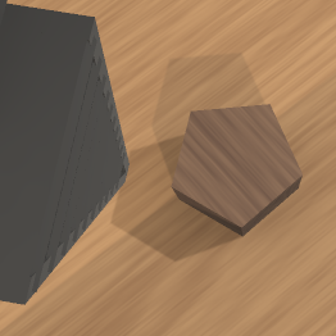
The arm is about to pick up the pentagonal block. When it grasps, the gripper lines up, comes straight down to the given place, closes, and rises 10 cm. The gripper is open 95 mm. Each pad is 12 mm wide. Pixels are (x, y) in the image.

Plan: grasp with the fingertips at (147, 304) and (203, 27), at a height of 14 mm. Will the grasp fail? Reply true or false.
false
